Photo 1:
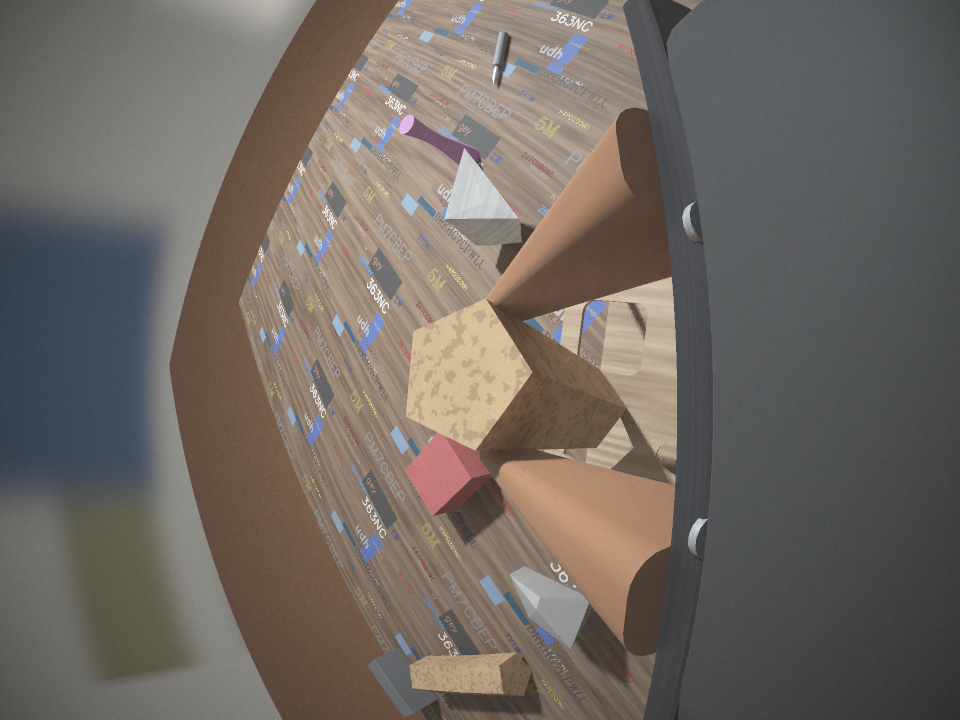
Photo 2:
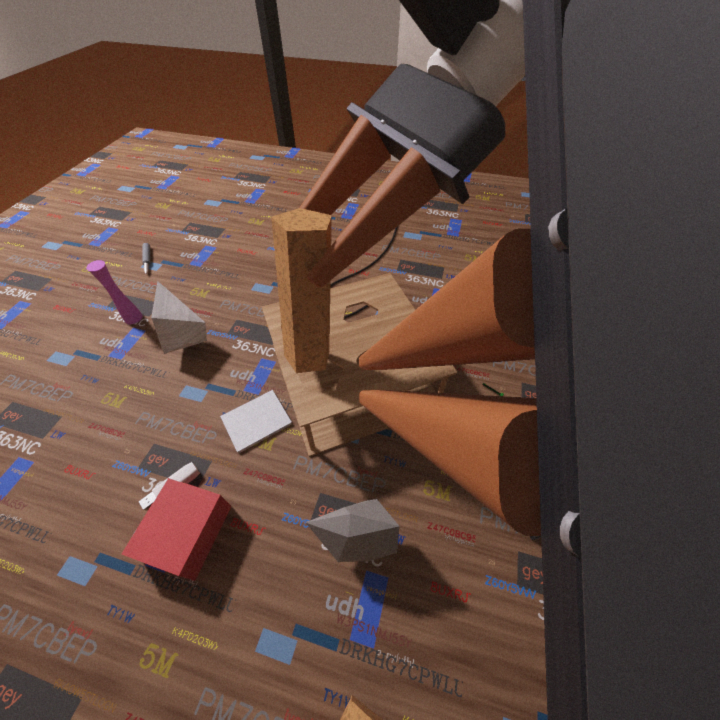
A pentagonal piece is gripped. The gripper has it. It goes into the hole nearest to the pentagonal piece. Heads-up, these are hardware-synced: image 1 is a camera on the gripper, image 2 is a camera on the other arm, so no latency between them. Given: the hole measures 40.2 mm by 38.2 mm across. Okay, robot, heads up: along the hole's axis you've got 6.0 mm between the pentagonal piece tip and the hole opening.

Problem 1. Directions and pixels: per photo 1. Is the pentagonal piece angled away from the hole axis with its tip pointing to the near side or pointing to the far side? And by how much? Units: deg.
11° to the far side
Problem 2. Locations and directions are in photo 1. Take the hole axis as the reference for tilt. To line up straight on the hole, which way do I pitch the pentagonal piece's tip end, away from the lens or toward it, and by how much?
Toward the lens, 11°
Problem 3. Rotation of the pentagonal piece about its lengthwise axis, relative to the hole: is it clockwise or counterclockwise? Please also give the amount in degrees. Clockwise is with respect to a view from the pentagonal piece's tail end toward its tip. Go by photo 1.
10° counterclockwise
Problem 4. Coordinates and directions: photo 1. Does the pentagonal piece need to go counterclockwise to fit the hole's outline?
No
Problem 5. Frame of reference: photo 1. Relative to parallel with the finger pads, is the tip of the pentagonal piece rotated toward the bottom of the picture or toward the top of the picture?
down
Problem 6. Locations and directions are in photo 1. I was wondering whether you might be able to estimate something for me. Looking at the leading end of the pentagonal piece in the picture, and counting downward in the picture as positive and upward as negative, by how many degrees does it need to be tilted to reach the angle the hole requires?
-5°
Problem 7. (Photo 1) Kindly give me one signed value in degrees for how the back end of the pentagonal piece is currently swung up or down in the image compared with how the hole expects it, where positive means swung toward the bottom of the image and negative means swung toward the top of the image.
-5°
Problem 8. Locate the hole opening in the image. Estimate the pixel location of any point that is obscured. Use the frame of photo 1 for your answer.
(595, 438)
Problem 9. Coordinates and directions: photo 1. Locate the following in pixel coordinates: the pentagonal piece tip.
(586, 408)
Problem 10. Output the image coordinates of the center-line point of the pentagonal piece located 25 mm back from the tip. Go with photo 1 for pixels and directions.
(571, 404)
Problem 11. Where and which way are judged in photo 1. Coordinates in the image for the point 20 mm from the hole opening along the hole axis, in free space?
(578, 443)
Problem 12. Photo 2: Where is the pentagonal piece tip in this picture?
(308, 358)
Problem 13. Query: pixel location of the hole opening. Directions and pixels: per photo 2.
(320, 374)
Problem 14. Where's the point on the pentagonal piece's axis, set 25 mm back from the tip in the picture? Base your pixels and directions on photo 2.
(307, 335)
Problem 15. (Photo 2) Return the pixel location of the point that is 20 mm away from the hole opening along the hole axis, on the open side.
(317, 360)
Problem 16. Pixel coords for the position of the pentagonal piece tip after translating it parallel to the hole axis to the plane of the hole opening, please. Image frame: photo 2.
(308, 362)
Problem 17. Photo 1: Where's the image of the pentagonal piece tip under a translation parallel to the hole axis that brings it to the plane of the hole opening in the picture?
(591, 407)
